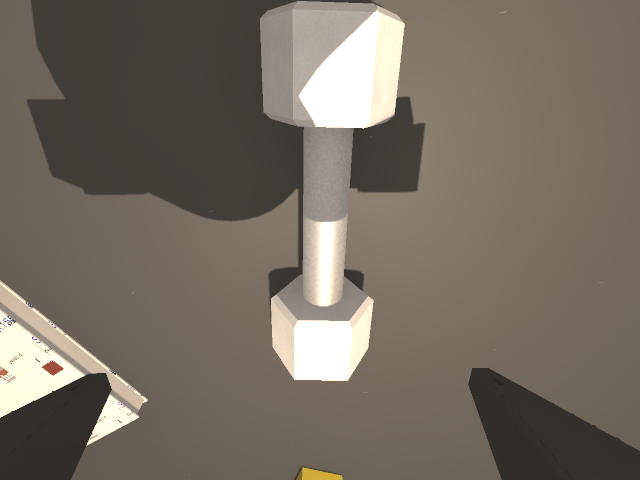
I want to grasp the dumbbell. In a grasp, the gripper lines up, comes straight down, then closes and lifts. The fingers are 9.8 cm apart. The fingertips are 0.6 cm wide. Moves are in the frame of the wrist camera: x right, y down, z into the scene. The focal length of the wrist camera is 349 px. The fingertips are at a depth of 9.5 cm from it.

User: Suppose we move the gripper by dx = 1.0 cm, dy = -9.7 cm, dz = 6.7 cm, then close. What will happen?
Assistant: It slips out of the fingers as they lift.

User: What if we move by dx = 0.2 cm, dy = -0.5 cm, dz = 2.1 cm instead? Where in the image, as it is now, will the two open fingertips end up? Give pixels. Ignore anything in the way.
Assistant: [154, 341] and [450, 337]

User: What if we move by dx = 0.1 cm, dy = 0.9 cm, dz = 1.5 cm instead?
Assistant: [140, 390] and [451, 386]

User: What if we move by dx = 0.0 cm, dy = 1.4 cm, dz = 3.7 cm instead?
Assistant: [168, 377] and [428, 374]
